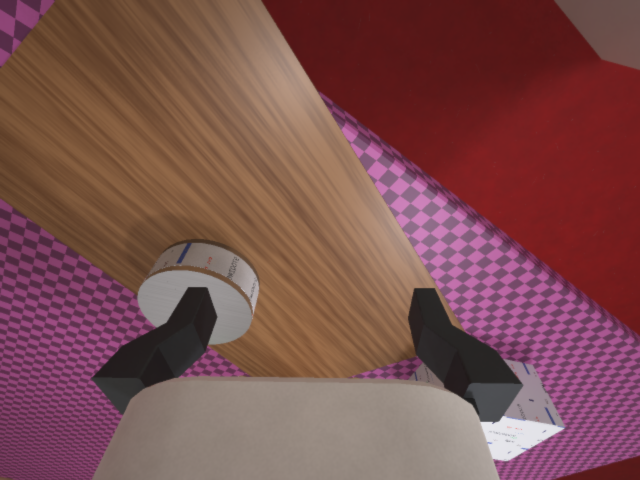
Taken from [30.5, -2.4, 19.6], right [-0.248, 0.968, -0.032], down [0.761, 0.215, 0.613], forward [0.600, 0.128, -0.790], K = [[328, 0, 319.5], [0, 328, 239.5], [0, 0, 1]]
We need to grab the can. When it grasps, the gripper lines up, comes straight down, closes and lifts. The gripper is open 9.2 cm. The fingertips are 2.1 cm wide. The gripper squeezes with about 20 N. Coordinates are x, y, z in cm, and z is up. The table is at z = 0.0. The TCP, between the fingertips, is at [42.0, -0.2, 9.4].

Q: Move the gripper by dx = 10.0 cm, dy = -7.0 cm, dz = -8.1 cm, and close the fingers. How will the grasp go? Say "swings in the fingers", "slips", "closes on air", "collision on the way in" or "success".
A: success
